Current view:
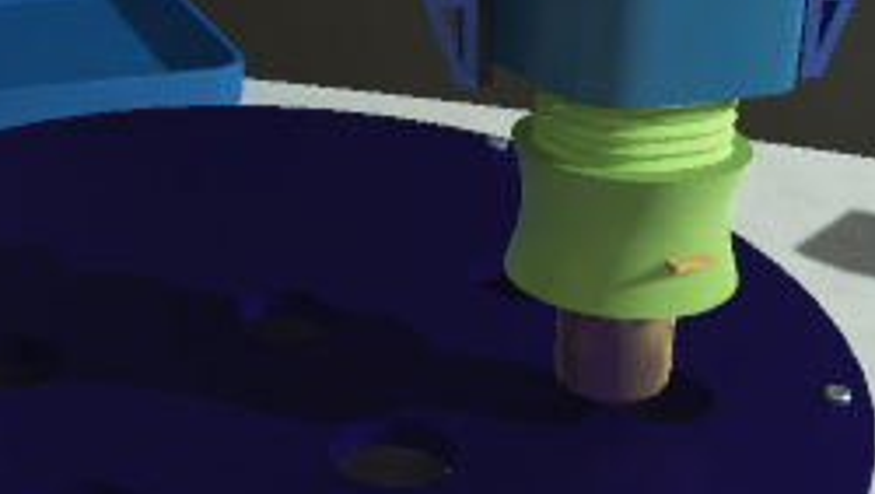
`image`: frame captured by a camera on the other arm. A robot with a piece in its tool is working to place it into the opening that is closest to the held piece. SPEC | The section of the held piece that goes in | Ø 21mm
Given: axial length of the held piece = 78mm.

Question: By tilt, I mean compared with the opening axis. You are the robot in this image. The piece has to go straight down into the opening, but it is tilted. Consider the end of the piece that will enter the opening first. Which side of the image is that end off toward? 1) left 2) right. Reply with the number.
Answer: 2
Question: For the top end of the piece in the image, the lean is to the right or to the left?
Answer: left
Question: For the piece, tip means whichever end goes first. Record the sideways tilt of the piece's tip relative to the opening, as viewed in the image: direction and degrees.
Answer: Right, 3°
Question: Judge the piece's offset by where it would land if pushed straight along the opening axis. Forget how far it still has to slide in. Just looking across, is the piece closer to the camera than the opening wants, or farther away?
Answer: closer
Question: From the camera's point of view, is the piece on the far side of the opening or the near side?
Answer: The near side
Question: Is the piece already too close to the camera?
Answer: Yes
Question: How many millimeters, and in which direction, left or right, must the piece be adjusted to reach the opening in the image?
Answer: 9.1 mm, right
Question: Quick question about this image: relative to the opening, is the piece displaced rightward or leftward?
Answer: It's displaced leftward.
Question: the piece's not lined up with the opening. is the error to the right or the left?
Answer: to the left
